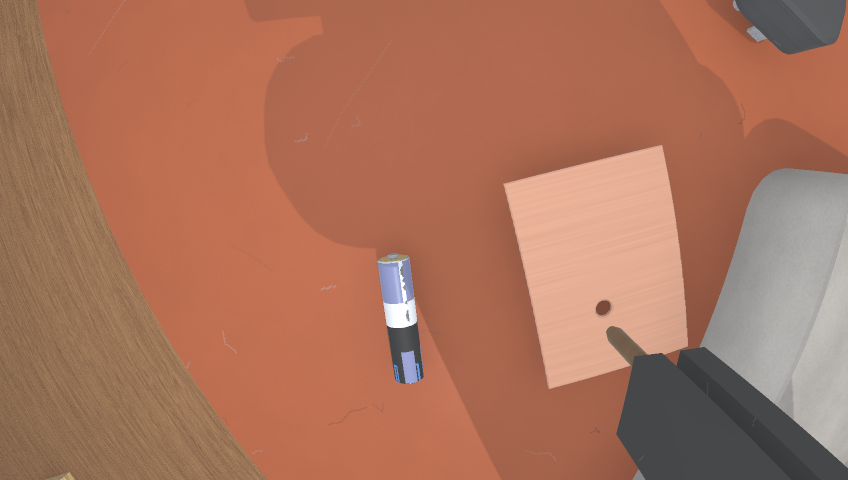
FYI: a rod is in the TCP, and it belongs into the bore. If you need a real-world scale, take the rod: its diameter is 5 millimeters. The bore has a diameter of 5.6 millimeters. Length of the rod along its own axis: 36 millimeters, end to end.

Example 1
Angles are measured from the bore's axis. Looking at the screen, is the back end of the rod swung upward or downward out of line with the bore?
downward
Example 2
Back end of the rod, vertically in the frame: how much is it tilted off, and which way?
3°, down
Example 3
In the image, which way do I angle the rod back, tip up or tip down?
Tip down
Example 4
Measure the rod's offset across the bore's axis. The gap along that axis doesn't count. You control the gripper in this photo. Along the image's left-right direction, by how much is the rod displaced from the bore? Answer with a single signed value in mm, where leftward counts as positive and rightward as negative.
+4.3 mm
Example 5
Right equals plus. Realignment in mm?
4.3 mm
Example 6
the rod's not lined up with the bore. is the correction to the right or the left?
to the right
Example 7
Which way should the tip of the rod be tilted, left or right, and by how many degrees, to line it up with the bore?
Right, 7 degrees
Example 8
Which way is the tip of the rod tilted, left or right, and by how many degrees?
Left, 7 degrees
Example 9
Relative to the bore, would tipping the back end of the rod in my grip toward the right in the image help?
No
